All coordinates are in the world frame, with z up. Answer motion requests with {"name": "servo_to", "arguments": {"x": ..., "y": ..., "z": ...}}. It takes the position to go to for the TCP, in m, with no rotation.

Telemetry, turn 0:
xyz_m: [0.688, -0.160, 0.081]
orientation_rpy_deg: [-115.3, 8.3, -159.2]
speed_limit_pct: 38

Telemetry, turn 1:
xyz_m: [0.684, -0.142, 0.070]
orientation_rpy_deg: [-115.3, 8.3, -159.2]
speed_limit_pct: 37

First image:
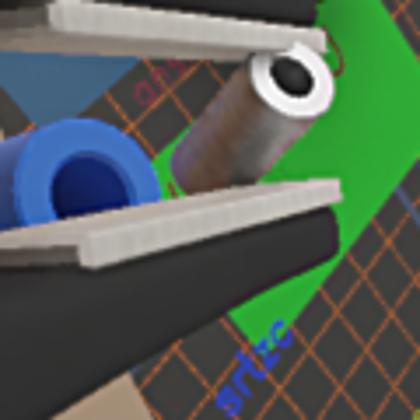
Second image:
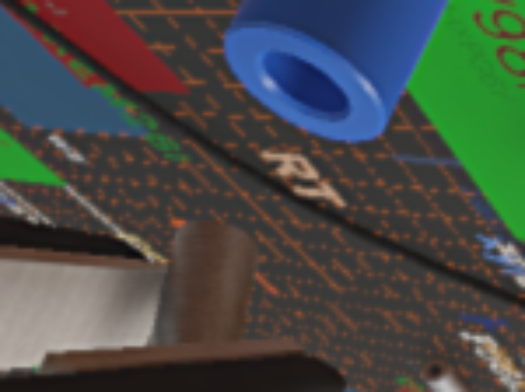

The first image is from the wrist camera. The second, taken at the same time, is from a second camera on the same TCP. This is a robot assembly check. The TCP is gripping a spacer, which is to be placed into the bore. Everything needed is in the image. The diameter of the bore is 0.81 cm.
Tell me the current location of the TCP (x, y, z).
[0.684, -0.142, 0.070]

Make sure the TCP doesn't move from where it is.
{"name": "servo_to", "arguments": {"x": 0.684, "y": -0.142, "z": 0.070}}

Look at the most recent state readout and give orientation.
[-115.3, 8.3, -159.2]

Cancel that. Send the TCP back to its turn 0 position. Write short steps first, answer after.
Now at [0.684, -0.142, 0.070]
Move by [0.004, -0.018, 0.011]
x: 0.684 + 0.004 = 0.688
y: -0.142 - 0.018 = -0.160
z: 0.070 + 0.011 = 0.081
Answer: {"name": "servo_to", "arguments": {"x": 0.688, "y": -0.160, "z": 0.081}}
